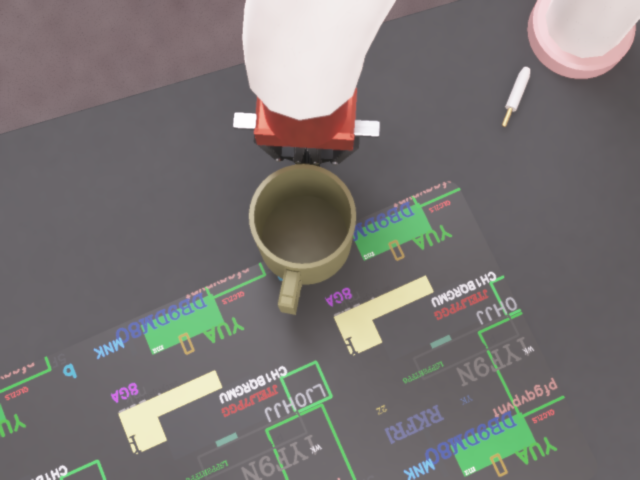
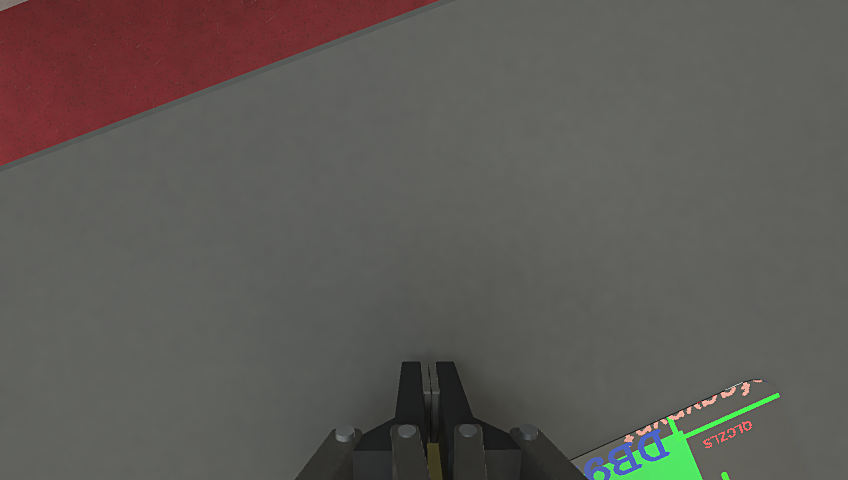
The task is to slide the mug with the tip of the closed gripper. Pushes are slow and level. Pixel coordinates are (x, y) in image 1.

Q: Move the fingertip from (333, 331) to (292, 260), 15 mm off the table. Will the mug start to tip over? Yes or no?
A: No
